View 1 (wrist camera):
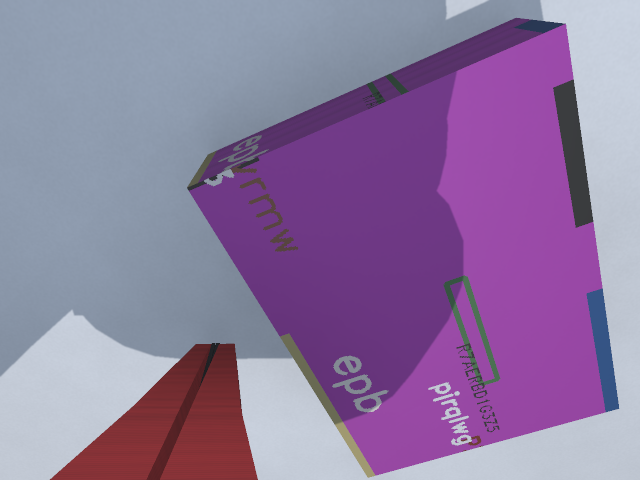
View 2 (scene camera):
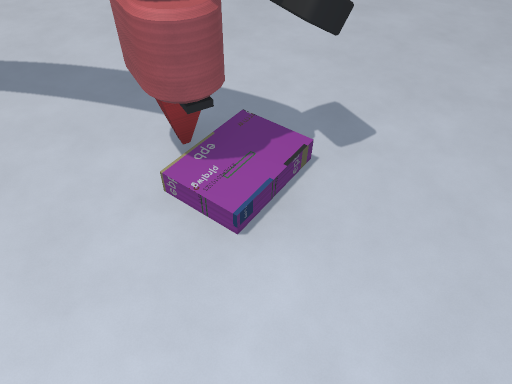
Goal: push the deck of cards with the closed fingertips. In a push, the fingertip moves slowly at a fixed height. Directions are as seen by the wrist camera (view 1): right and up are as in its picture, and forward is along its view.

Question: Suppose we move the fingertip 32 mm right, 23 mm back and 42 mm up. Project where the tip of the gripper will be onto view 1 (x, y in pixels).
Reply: [334, 188]

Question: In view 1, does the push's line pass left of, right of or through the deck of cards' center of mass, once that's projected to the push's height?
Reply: Left of it

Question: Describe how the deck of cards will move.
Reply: It slides, and turns clockwise by about 30° (seen from above).

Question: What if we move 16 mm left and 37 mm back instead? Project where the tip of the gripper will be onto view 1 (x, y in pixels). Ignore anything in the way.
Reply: [90, 400]
